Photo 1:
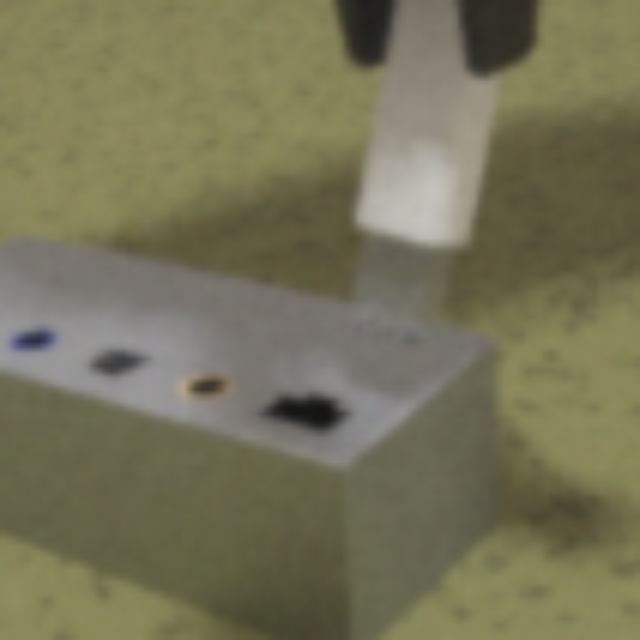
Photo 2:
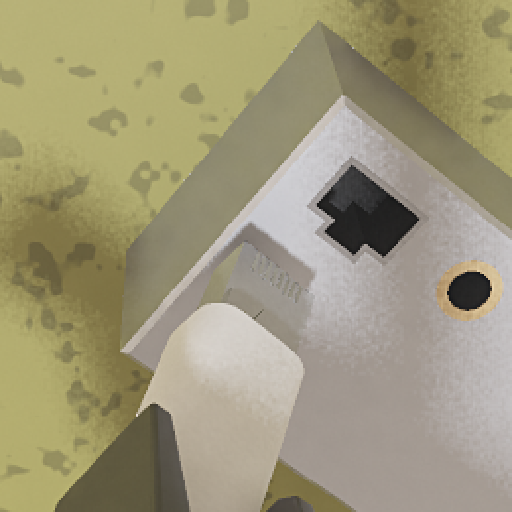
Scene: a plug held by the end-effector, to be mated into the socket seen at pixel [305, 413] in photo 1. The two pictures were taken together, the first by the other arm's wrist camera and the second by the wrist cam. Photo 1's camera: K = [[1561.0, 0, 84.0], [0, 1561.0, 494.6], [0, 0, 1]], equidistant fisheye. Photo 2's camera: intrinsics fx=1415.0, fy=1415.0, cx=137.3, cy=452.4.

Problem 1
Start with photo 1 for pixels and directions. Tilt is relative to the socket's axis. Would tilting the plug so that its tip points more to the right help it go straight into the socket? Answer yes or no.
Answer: yes
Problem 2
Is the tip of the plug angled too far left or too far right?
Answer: Too far left
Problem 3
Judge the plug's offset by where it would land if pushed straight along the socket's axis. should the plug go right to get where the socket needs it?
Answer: no
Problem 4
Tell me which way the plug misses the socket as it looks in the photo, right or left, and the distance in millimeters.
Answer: Right, 13.3 millimeters
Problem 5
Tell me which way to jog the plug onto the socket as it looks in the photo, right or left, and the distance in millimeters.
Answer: Left, 13.3 millimeters
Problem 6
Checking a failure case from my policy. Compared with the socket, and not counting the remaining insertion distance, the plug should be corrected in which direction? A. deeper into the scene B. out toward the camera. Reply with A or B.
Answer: B
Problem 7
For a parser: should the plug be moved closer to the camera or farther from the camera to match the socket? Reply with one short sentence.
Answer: It should be moved closer to the camera.
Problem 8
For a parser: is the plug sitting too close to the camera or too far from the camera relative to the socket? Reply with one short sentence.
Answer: It is too far from the camera.
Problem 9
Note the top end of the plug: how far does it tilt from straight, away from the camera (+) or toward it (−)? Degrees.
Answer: 13°
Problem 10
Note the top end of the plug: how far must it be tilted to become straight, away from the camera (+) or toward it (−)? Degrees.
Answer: -13°
